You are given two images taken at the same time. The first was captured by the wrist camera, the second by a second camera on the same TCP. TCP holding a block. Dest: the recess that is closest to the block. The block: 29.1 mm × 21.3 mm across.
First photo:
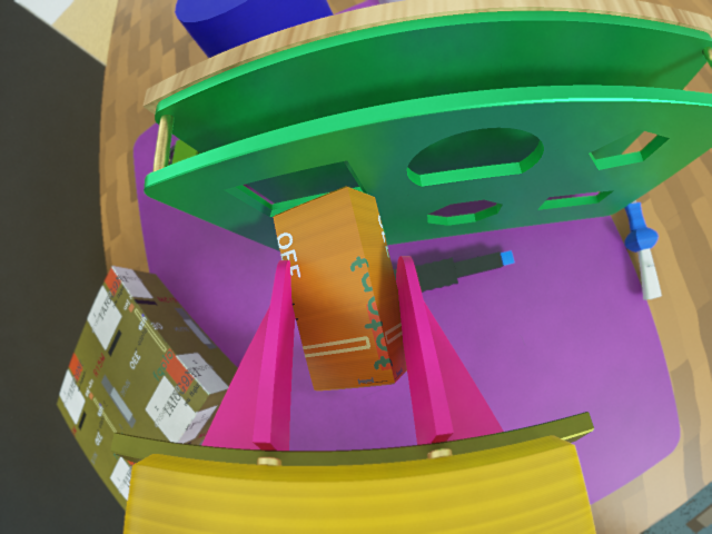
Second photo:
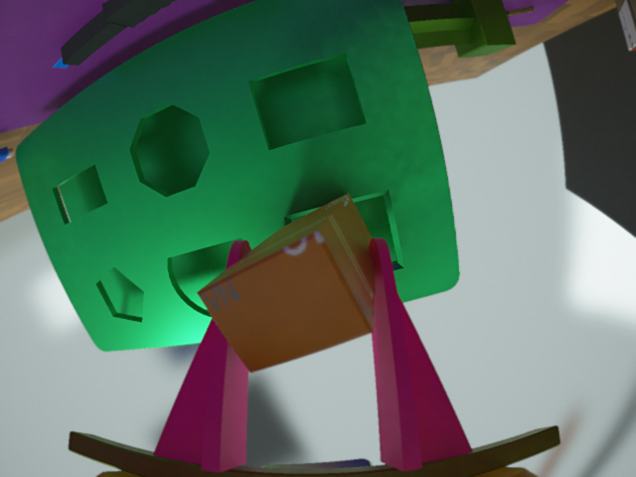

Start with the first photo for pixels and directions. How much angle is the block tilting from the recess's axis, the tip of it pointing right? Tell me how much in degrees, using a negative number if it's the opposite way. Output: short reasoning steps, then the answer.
Tip at (324, 204)
50 mm back along its center line: (358, 348)
If it were straight, that would be at (337, 353)
The difference has a component of 22.3 px right
At about 3.04 px/mm, that's 22.3 / 3.04 = 7.3 mm
Its tail end leans asin(7.3 / 50) = 8° that way, so its tip points left
Answer: -8
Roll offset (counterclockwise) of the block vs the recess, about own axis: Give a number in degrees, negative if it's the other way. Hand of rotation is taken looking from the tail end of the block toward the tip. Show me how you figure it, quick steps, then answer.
Across its tip, its midline runs from (292, 217) to (360, 191)
Matched to the recess, that would run from (288, 216) to (363, 193)
So it's rolled about 14° counterclockwise
Answer: 14
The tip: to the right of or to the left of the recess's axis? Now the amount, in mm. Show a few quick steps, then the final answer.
Tip at (324, 204), recess at (301, 193)
Gap along the axis ≈ 3.3 mm
Pushed straight in, it lands at (323, 195)
Its miss has a component of 22.2 px right
Scale that way ≈ 2.94 px/mm
Offset = 22.2 / 2.94 = 7.6 mm
Answer: 7.6 mm right
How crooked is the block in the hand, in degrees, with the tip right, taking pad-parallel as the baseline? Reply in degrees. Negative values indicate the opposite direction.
-11
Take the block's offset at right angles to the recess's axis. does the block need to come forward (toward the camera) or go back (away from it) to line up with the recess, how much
forward, 3.6 mm
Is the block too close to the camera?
No.
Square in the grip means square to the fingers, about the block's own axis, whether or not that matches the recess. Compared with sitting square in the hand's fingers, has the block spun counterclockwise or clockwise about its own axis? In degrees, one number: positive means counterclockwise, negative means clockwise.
28
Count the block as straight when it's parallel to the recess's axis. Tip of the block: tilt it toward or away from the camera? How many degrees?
Away, 4°
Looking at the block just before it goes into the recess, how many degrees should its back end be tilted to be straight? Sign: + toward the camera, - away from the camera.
+4°
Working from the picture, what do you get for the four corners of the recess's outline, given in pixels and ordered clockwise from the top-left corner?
(231, 190), (342, 164), (363, 197), (272, 214)
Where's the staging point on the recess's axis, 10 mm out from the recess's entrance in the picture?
(303, 221)
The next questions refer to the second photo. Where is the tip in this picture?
(327, 236)
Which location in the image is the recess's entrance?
(346, 243)
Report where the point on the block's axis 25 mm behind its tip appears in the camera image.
(314, 256)
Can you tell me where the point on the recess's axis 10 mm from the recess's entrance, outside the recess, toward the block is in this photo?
(347, 253)
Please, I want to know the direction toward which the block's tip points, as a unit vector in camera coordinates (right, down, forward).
[0.18, -0.25, 0.95]
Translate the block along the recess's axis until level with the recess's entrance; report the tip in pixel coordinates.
(327, 233)
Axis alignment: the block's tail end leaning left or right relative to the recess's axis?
Left
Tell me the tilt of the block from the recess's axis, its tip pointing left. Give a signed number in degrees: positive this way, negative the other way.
-8
